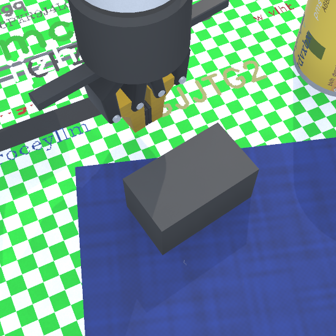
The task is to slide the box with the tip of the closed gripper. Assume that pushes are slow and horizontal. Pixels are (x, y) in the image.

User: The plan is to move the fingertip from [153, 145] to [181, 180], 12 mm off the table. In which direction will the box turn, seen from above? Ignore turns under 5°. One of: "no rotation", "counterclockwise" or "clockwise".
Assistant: no rotation
